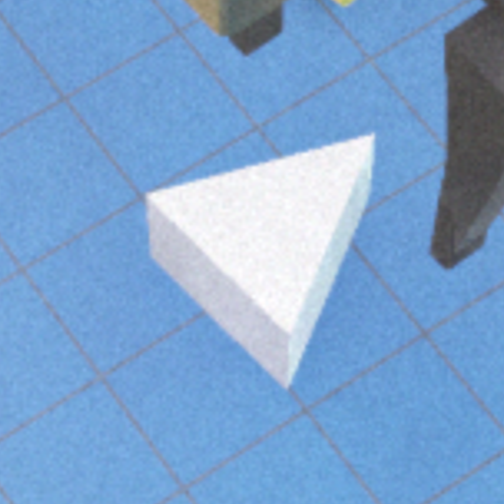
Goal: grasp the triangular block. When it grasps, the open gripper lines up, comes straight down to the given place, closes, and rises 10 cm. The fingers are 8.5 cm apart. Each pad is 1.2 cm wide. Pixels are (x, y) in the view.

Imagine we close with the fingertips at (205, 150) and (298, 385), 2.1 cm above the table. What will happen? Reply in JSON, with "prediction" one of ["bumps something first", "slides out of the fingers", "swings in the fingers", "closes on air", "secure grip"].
{"prediction": "secure grip"}
